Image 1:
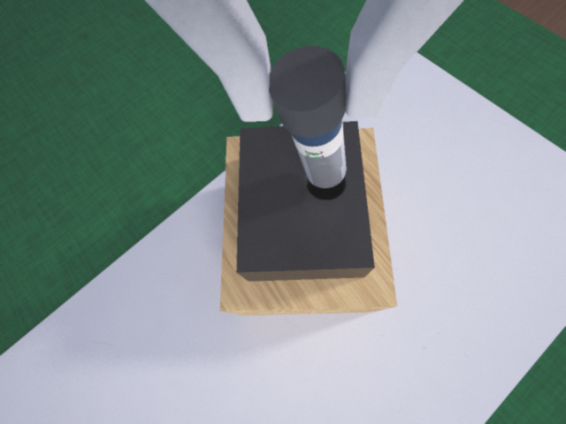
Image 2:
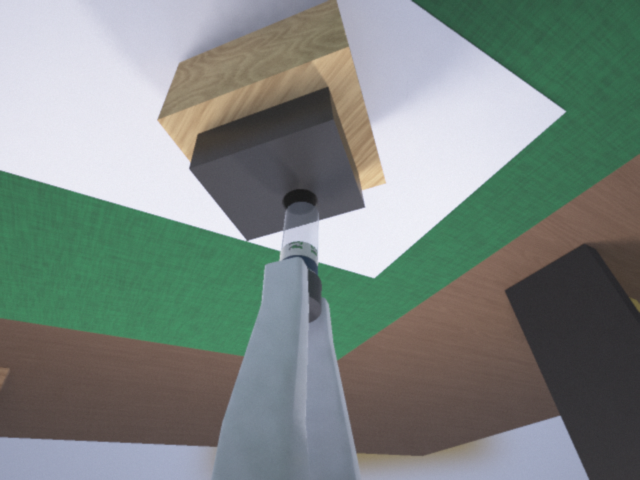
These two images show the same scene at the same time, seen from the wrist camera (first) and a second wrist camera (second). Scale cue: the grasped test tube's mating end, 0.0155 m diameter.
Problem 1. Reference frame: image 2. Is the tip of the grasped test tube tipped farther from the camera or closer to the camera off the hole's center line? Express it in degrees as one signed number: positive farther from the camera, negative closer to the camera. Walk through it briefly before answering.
If it were straight, the grasped test tube would be seen about 46° from end-on
It's seen about 40° from end-on
Its tail end leans 46 - 40 = 6° closer to the camera, so its tip points farther from the camera
Answer: +6

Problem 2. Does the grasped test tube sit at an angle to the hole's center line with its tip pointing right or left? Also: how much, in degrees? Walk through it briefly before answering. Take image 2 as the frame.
Tip at (302, 213)
20 mm back along its center line: (300, 243)
If it were straight, that would be at (303, 247)
The difference has a component of 3.5 px left
At about 2.35 px/mm, that's 3.5 / 2.35 = 1.5 mm
Its tail end leans asin(1.5 / 20) = 4° that way, so its tip points right
Answer: 4 deg right

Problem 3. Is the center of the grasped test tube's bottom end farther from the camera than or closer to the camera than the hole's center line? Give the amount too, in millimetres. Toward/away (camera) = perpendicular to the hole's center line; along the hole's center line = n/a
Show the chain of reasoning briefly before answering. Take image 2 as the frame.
Image 2: tip at (302, 213), hole at (300, 202)
Image 1: tip at (326, 170), hole at (325, 181)
Let g be the gap along the axis, d the offset away from image 2's camera, and s the offset to the right in image 2
s ≈ 0.8 mm
In image 2 it looks 5.4 mm out along the axis: 0.7 g + 0.71 d = 5.4
In image 1 it looks -0.3 mm across the axis (right is positive): 0.98 d + 0.18 s = -0.3
Solving: g = 8.2 mm, d = -0.5 mm
Answer: 0.5 mm closer
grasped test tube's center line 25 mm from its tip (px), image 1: (318, 138)
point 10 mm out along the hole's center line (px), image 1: (326, 170)
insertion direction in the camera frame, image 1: [0.08, 0.33, 0.94]
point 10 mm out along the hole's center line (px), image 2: (300, 217)
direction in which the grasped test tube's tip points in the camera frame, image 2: [0.01, -0.69, 0.73]
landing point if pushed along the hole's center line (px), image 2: (301, 201)
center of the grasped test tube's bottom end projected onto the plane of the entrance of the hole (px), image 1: (325, 179)

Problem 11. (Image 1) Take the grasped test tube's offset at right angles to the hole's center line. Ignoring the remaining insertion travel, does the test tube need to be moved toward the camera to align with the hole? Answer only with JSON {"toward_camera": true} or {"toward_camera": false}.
{"toward_camera": true}

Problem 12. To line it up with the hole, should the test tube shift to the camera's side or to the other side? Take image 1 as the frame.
the camera's side

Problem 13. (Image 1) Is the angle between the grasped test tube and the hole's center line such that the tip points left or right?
right

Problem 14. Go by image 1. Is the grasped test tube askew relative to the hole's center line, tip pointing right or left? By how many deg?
7 deg right
